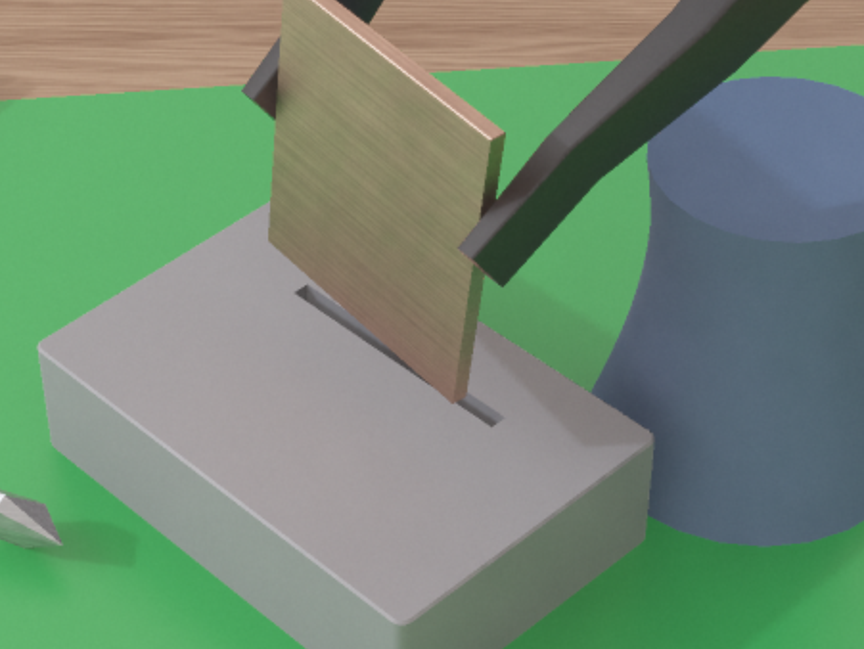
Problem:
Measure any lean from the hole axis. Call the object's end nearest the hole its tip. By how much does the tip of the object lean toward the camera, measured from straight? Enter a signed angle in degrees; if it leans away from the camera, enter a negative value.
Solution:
-2°
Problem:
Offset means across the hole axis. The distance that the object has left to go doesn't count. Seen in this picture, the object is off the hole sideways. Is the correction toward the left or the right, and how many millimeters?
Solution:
Toward the right, 7 mm
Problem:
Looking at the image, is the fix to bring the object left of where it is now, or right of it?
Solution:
The fix is to bring it right.
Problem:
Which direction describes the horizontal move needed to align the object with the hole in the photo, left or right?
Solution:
Right
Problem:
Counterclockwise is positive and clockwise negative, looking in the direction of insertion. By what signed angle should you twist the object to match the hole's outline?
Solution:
+4°
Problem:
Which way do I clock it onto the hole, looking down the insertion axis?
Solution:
Counterclockwise
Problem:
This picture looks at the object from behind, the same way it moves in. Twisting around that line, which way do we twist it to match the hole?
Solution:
Counterclockwise.
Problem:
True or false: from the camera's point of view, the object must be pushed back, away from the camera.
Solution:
True
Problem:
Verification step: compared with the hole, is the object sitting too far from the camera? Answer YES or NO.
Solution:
NO
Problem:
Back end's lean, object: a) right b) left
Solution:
a
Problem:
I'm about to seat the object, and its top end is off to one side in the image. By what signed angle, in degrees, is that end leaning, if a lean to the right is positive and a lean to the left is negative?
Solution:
5°
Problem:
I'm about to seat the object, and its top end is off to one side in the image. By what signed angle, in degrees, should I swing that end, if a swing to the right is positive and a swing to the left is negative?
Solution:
-5°
